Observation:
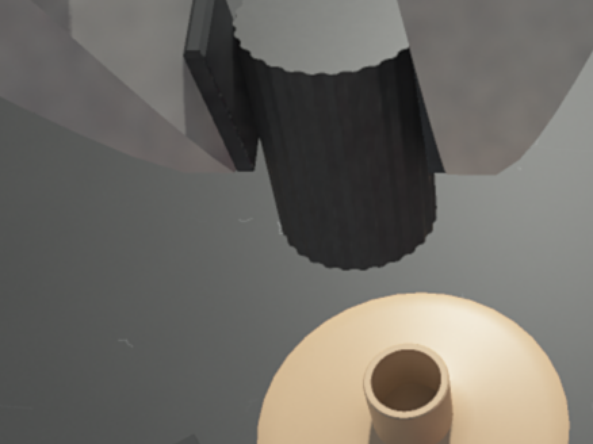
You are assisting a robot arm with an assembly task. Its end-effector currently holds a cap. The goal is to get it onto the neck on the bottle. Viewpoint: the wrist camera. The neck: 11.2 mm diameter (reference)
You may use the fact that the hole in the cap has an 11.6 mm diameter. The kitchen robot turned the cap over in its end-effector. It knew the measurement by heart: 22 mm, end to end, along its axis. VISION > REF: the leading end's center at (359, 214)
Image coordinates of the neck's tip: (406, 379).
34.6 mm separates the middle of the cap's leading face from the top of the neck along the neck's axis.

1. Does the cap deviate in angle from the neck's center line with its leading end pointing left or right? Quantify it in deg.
left, 2 degrees

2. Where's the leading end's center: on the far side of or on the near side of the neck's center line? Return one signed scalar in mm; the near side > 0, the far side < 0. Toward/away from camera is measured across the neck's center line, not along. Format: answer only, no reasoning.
-0.9

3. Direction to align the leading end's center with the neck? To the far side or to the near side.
near side

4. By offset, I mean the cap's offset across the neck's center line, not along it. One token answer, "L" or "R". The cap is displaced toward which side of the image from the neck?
L

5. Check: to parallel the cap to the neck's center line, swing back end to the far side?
no

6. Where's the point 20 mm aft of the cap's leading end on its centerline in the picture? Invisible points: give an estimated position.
(333, 39)

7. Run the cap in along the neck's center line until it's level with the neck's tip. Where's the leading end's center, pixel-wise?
(394, 375)

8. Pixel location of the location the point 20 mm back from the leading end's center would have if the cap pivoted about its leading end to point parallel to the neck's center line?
(327, 64)
